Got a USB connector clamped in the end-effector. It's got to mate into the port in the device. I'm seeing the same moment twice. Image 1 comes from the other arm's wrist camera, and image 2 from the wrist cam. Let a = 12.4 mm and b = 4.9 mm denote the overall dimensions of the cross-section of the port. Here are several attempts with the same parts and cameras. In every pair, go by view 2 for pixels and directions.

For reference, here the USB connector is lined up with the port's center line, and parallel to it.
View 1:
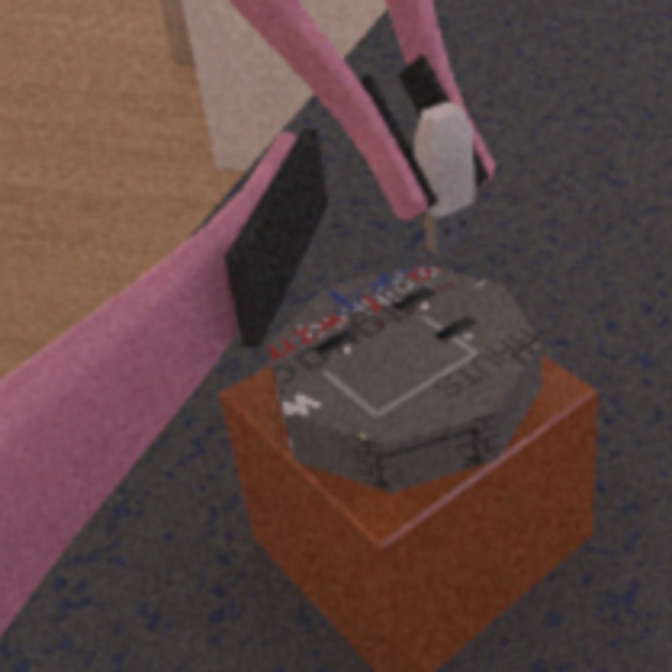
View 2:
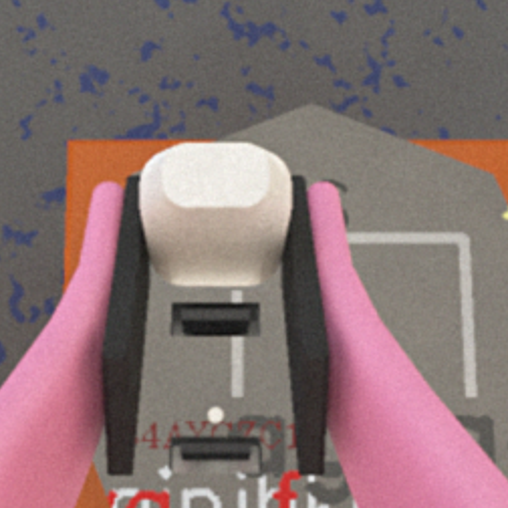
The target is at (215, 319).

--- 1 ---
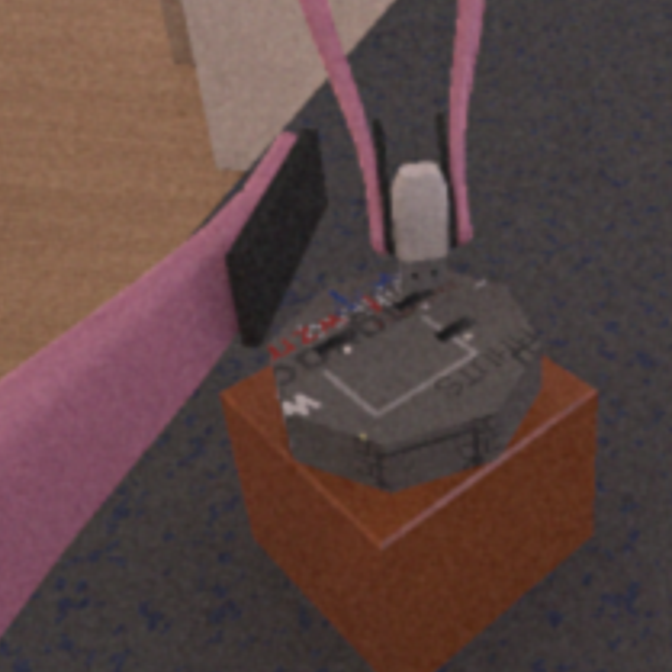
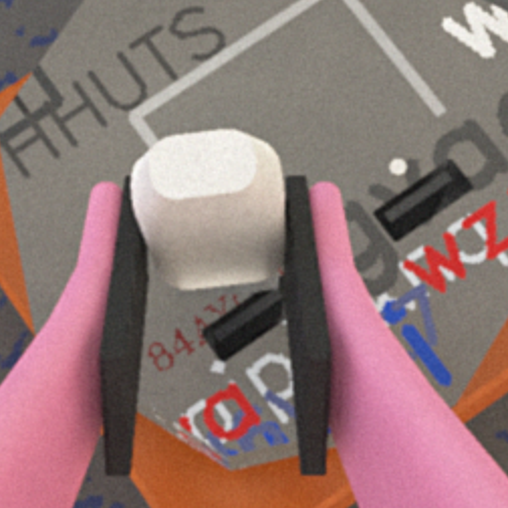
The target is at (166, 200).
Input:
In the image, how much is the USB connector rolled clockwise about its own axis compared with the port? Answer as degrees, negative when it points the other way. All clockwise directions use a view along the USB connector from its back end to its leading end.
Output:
29

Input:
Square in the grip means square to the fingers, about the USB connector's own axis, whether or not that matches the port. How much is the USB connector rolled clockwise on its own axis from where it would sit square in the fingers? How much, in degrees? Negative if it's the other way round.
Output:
-6

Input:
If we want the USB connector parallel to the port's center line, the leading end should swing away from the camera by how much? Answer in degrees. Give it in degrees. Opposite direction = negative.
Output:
2

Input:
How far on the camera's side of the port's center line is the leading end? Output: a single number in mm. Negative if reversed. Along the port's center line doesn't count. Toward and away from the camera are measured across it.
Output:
12.7

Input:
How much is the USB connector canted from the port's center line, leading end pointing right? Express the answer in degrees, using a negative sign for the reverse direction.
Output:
2
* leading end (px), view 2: (225, 276)
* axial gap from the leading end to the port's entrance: 6.9 mm

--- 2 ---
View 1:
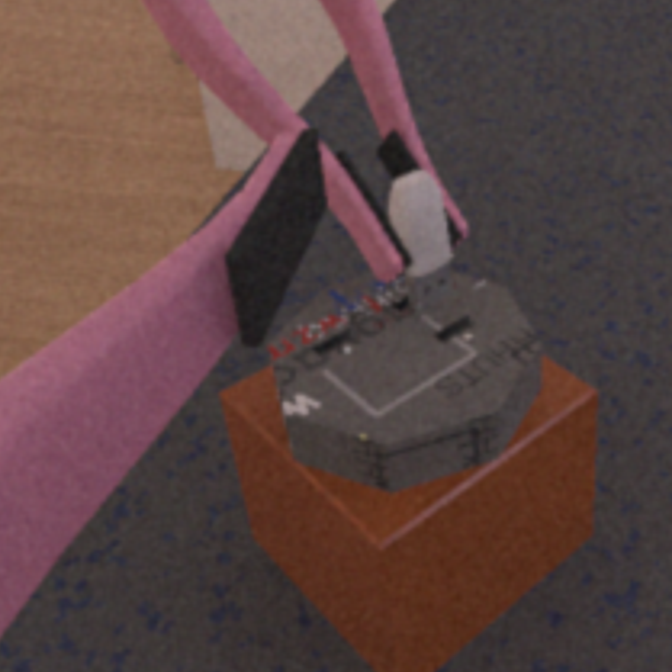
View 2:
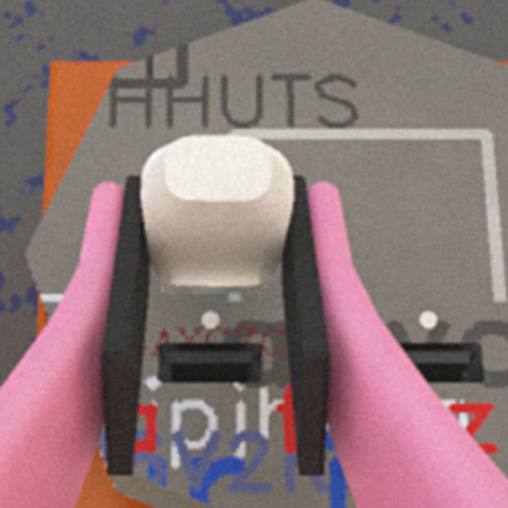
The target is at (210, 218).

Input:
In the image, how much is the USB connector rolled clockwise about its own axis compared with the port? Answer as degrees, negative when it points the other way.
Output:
0

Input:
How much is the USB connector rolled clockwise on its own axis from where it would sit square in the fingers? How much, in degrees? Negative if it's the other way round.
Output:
0

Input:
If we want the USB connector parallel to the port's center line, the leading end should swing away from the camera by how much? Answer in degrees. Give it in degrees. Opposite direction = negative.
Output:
-6

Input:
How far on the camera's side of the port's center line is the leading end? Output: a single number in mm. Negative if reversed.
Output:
9.2

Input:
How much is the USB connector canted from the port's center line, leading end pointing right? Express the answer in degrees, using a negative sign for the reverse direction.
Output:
-1
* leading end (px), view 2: (213, 274)
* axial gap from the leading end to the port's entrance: 4.7 mm

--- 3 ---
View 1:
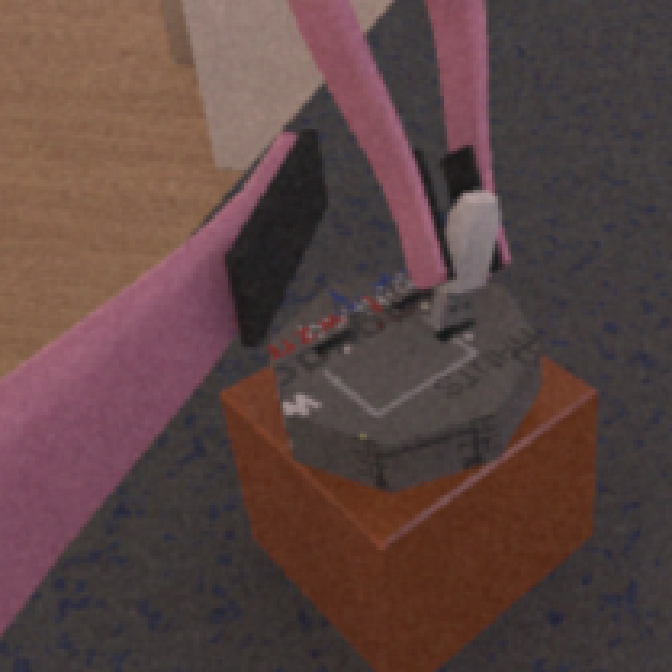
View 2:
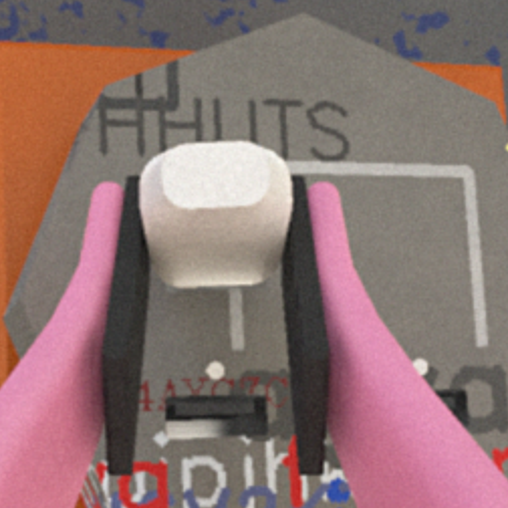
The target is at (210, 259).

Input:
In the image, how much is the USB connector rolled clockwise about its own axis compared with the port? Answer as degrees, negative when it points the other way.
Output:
0

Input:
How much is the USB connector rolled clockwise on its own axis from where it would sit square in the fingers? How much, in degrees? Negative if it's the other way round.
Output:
-3

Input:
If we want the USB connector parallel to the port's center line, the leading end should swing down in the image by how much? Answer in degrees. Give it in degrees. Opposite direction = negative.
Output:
-3

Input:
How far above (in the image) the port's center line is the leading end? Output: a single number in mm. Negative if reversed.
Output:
-1.8

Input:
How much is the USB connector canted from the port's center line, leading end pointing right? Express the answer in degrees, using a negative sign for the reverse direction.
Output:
16
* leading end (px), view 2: (215, 272)
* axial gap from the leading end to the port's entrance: 1.8 mm

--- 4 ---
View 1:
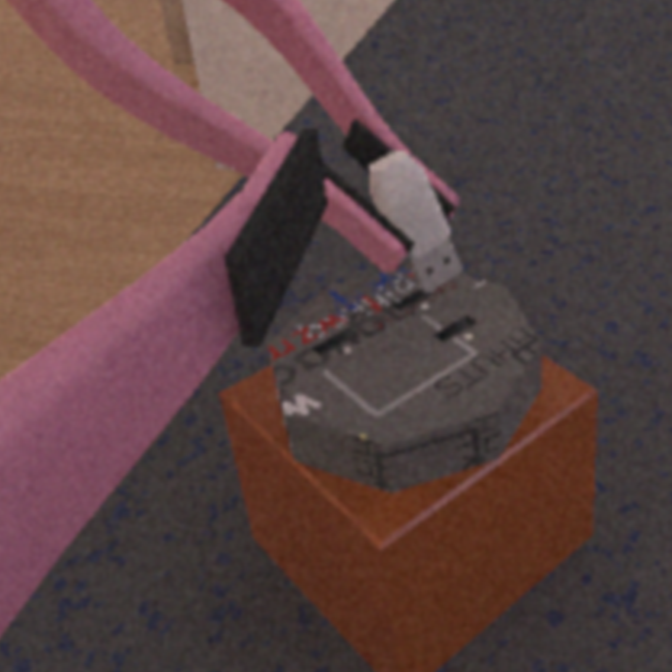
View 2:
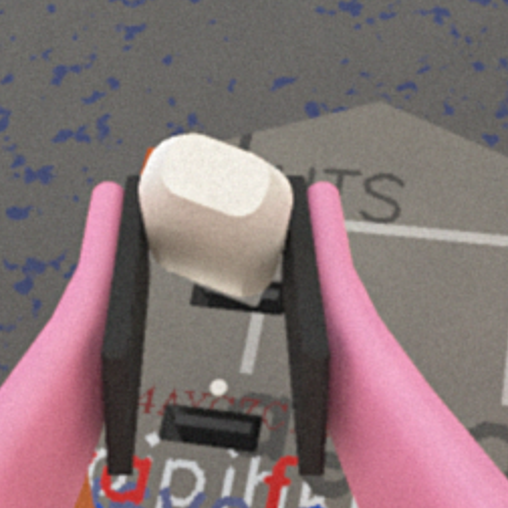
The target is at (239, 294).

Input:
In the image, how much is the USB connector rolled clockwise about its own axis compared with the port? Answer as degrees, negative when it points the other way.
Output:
11

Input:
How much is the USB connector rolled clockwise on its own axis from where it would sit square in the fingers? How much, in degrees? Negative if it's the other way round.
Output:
21

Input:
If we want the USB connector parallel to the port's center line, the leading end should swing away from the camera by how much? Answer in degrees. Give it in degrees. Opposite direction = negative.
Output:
-17

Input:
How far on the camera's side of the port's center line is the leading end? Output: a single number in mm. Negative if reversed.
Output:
4.1

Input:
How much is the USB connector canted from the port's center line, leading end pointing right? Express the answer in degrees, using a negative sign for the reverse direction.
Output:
-4
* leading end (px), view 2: (215, 272)
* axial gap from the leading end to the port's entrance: 14.2 mm
